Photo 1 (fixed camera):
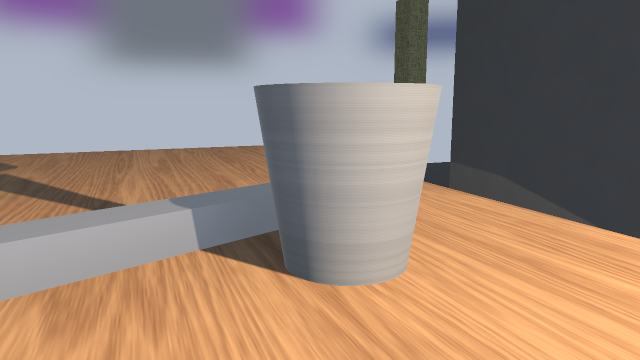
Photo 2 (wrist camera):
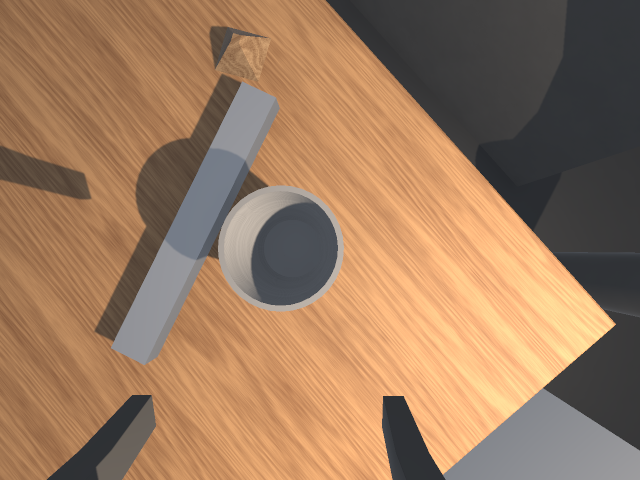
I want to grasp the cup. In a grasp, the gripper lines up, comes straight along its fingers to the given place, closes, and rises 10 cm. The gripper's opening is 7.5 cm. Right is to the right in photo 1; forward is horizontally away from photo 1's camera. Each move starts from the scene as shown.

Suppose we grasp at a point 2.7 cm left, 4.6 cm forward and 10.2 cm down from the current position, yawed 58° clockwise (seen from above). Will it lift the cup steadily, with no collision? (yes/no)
no

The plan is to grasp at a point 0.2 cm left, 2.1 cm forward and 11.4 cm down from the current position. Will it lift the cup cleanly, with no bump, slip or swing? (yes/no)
no
